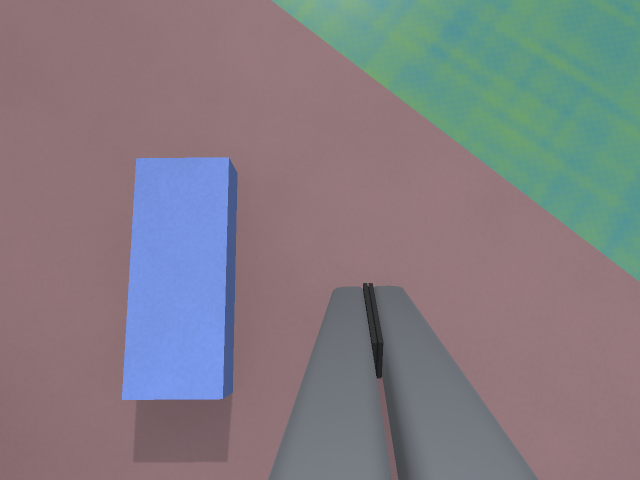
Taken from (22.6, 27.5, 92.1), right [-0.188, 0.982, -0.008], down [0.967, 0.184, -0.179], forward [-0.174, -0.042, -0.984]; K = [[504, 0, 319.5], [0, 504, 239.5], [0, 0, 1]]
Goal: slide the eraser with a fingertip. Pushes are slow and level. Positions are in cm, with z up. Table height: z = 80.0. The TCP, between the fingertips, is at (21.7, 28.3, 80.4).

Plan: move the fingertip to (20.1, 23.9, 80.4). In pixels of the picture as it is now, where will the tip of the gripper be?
(196, 199)

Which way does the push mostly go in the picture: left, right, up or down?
left

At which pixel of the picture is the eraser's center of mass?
(184, 276)

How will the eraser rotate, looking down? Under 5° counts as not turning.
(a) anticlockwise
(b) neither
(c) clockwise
a

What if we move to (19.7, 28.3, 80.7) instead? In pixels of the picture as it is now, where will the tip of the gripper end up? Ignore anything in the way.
(383, 211)

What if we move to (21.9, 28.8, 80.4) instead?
(386, 309)

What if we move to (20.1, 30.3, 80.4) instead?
(461, 247)
